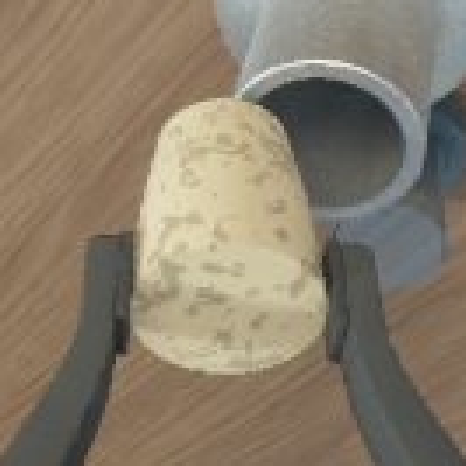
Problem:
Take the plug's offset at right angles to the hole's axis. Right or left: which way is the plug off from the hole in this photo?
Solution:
It's off to the left.
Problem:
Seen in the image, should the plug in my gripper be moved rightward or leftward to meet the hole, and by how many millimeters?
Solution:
Rightward, 15.8 mm
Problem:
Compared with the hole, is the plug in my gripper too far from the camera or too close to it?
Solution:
It's too far from the camera.
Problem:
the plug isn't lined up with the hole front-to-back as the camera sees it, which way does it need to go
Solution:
forward, toward the camera
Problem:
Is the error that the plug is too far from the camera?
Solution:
Yes
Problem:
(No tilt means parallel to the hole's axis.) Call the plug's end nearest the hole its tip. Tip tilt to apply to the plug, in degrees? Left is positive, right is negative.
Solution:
-13°
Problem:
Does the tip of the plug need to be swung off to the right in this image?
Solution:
Yes.
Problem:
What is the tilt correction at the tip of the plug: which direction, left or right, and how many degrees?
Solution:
Right, 13°
